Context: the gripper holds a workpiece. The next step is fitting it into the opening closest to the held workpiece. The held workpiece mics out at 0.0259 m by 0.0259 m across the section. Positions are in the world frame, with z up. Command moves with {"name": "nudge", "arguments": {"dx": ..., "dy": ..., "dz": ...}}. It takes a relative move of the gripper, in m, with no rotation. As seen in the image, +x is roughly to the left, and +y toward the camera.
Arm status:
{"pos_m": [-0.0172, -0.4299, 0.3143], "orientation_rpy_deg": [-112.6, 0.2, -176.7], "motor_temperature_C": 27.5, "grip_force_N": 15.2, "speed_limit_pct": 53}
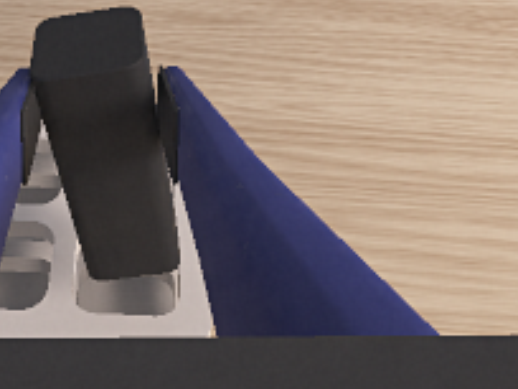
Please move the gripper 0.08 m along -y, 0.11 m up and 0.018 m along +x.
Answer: {"name": "nudge", "arguments": {"dx": 0.0180, "dy": -0.0800, "dz": 0.1100}}

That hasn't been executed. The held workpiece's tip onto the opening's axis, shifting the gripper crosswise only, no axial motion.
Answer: {"name": "nudge", "arguments": {"dx": 0.0015, "dy": -0.0038, "dz": 0.0000}}

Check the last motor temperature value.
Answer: 27.5 C
